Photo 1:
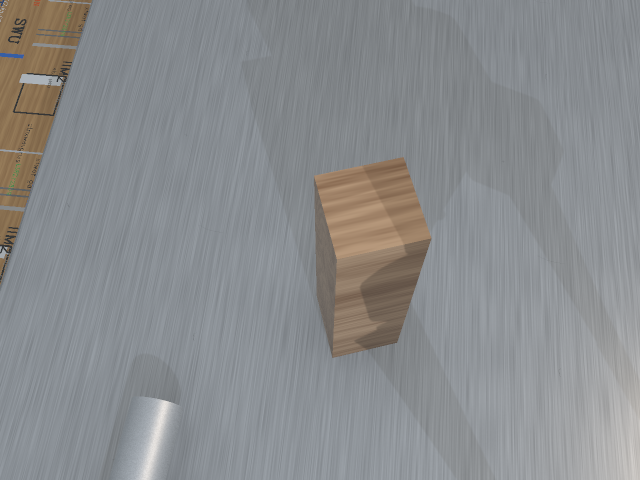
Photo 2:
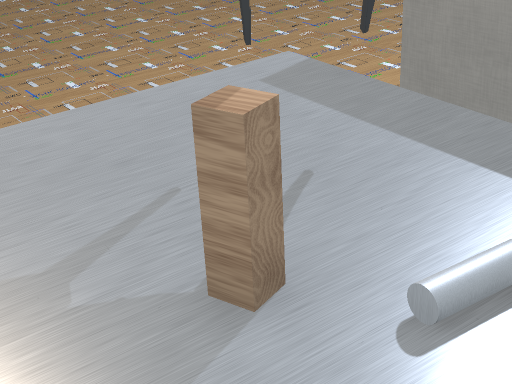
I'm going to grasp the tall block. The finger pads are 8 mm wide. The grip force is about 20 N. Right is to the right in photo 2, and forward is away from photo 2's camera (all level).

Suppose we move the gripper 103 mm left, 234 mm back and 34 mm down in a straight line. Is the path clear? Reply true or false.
false
